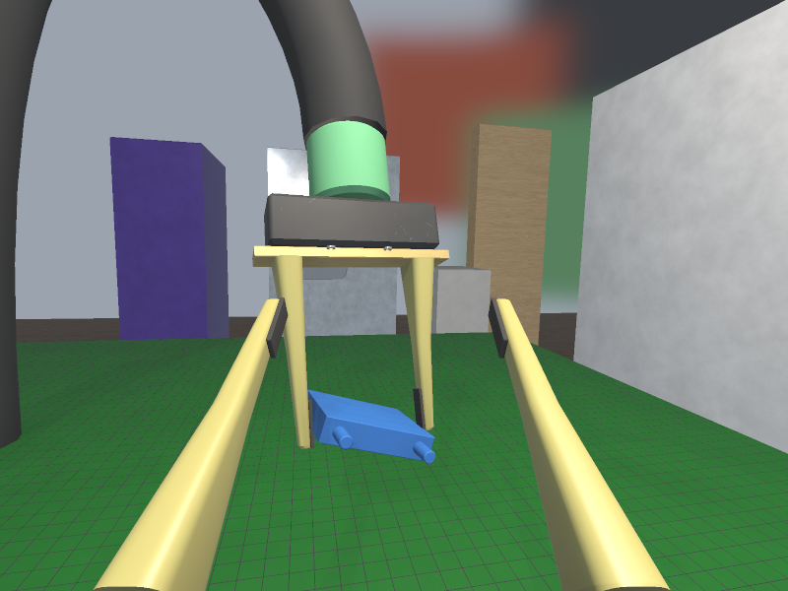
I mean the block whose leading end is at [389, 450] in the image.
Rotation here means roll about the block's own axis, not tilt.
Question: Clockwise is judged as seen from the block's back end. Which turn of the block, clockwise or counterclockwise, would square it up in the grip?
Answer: Clockwise
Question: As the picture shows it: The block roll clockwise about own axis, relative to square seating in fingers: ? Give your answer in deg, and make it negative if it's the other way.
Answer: 18
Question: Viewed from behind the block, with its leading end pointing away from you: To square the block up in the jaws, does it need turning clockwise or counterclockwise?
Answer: Clockwise
